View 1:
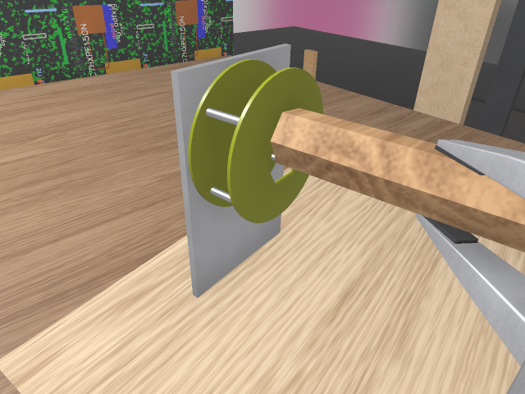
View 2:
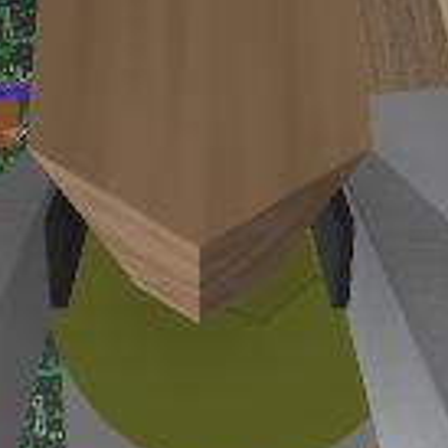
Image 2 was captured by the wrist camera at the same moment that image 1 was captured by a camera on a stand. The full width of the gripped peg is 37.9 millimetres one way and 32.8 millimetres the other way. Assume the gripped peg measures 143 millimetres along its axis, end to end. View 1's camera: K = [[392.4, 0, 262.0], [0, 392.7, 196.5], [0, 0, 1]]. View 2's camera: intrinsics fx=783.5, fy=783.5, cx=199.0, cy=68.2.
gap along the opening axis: 0.2 mm
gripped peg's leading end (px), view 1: (287, 135)
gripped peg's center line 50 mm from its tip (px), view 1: (359, 157)
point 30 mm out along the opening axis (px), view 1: (325, 169)
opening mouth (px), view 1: (285, 155)
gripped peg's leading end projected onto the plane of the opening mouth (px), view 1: (287, 135)
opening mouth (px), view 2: (250, 245)
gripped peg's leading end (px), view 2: (199, 250)
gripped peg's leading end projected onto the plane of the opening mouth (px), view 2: (199, 250)
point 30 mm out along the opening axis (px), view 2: (258, 227)
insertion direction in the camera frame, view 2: [0.00, 0.35, 0.94]

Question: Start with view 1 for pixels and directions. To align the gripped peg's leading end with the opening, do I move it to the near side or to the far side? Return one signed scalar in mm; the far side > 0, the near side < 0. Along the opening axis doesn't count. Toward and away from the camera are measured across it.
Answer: 6.0

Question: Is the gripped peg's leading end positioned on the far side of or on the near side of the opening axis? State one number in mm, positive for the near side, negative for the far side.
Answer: 6.0

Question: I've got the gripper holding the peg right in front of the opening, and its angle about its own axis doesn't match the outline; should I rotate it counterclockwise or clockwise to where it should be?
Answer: Rotate it 7.0° counterclockwise.
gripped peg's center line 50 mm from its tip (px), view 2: (199, 217)

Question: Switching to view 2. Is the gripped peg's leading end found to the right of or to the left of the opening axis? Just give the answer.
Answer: left

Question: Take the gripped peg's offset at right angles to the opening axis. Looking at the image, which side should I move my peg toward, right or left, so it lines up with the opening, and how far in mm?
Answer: Right, 13.8 mm
